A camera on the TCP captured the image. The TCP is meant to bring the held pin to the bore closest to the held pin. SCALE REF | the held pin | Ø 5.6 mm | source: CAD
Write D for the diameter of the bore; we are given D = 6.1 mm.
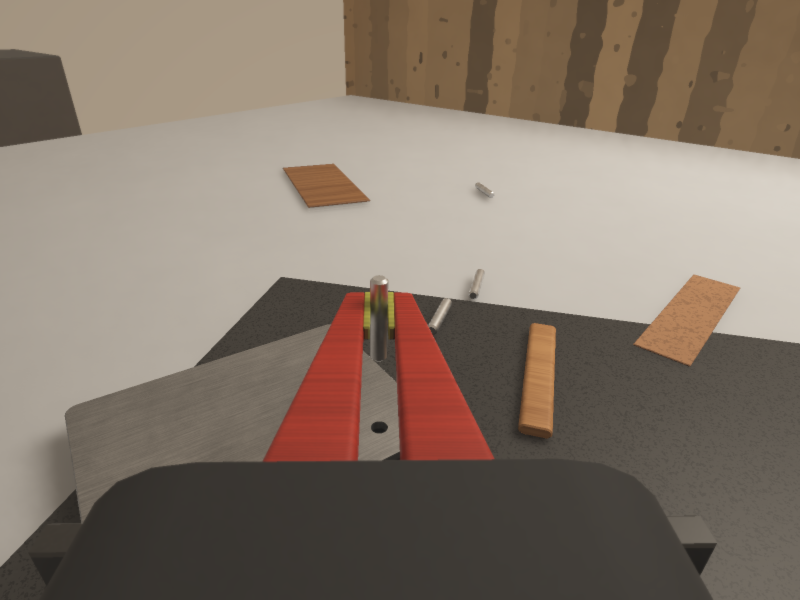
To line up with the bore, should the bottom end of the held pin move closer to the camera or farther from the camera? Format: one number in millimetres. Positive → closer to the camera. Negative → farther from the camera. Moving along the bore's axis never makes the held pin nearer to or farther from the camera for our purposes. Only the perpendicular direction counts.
4.2

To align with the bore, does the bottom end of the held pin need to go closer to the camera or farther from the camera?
Closer

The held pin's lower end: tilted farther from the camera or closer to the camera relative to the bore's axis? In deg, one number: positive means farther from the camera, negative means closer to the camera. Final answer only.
0
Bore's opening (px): (379, 427)
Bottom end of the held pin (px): (378, 358)
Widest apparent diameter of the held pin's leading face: 11 px
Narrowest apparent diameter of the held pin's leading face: 7 px
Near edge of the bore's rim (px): (379, 433)
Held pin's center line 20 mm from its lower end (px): (379, 306)
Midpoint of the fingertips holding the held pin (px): (379, 297)
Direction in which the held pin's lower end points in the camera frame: [-0.02, 0.87, 0.50]
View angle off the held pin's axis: 54 degrees
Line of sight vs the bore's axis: 46 degrees
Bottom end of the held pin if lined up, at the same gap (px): (379, 365)
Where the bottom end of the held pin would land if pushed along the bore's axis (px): (378, 419)
